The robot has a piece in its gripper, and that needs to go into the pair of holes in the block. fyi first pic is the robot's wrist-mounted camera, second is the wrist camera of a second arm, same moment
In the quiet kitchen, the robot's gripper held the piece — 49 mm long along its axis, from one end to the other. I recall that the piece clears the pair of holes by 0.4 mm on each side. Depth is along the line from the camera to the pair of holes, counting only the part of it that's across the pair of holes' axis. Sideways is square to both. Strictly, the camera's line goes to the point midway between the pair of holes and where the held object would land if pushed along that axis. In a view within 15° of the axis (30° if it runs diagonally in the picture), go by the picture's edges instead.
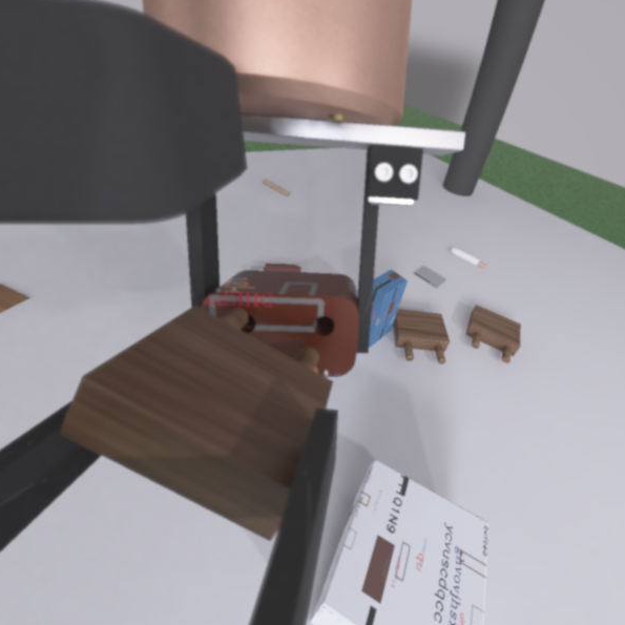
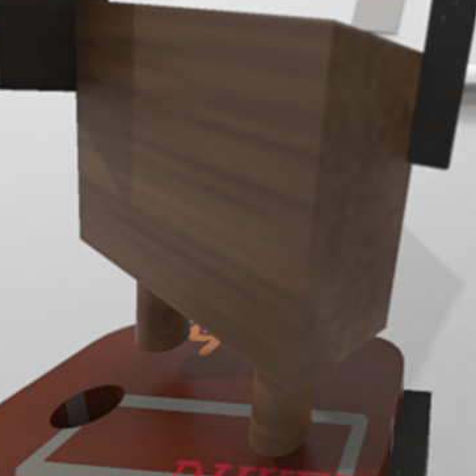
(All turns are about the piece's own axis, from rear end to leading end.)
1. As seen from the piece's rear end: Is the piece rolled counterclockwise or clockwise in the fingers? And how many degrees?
26° clockwise
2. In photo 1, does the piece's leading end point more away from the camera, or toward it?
away
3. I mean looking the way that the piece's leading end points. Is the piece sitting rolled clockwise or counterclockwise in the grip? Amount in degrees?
26° clockwise
